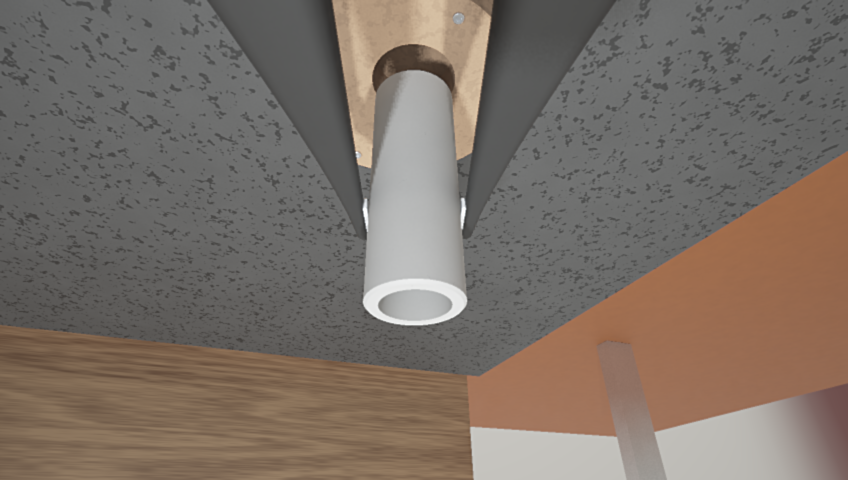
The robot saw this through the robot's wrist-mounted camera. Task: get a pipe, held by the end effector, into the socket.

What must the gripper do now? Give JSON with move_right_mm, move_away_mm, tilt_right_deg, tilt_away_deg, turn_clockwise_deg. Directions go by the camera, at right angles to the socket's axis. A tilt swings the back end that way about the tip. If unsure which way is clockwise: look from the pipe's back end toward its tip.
{"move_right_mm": 0.0, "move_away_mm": -0.4, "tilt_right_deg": 0, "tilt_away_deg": 0, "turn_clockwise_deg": 0}
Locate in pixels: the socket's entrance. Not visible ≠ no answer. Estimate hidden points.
(413, 81)
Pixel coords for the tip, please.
(413, 102)
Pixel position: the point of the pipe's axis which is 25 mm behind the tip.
(414, 145)
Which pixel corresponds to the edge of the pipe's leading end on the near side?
(413, 70)
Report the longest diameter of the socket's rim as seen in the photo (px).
83
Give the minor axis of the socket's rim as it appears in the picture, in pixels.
69
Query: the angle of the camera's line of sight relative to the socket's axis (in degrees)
38
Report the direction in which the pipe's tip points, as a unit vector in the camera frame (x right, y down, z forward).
[-0.02, -0.84, 0.54]
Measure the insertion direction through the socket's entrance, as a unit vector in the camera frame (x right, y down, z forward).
[-0.02, -0.84, 0.54]
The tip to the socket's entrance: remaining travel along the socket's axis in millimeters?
13.6 mm
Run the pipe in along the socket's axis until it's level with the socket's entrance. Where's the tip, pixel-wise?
(413, 81)
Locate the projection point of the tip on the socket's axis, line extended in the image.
(413, 102)
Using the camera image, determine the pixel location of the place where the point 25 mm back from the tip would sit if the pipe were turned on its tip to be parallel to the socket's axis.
(414, 145)
